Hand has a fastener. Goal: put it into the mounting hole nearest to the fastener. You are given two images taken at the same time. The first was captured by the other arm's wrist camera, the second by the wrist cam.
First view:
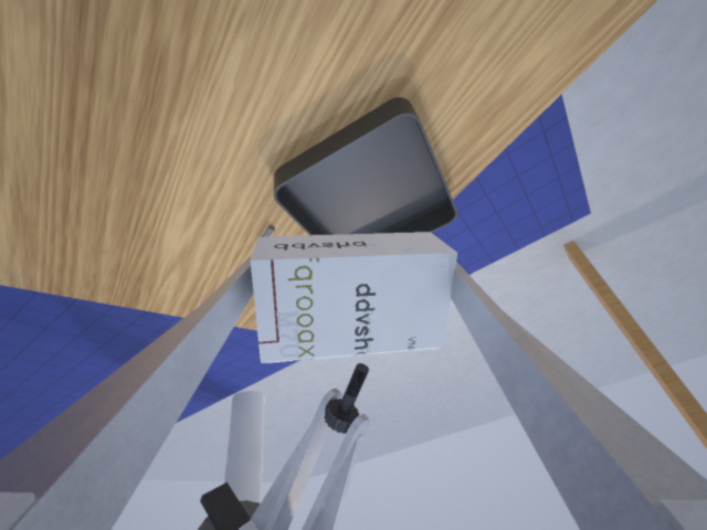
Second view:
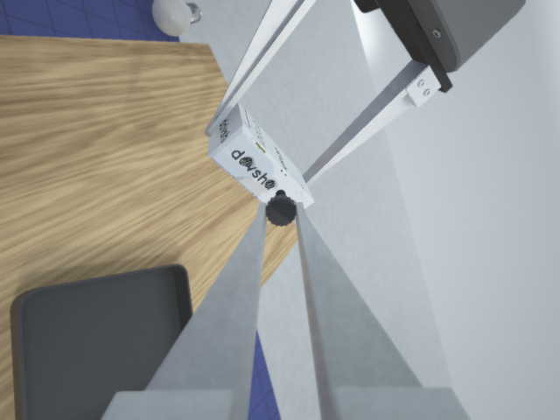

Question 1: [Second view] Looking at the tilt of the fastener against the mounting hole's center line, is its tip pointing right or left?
Right
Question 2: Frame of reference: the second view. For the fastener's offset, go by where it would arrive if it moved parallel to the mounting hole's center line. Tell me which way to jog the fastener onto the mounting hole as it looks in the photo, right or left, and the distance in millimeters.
Left, 4.1 millimeters
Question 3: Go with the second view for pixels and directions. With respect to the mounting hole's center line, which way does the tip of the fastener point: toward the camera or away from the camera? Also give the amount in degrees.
20° away
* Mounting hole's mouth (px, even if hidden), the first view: (357, 339)
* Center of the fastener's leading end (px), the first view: (363, 367)
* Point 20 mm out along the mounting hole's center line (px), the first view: (356, 378)
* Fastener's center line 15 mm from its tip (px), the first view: (350, 396)
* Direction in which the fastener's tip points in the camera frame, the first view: [0.35, -0.90, -0.25]
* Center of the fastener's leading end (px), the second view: (280, 194)
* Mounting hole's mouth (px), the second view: (270, 185)
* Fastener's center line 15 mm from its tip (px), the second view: (280, 203)
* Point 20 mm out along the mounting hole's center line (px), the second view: (276, 205)
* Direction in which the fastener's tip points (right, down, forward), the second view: [-0.01, -0.37, 0.93]
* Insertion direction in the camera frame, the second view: [-0.19, -0.62, 0.76]
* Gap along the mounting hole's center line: 11.2 mm
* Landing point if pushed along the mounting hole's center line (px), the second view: (277, 183)
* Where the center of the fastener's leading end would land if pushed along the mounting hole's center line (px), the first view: (363, 344)
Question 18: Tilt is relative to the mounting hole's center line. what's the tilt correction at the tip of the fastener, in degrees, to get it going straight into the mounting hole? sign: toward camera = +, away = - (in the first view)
+7°
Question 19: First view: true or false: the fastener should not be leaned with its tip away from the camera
true
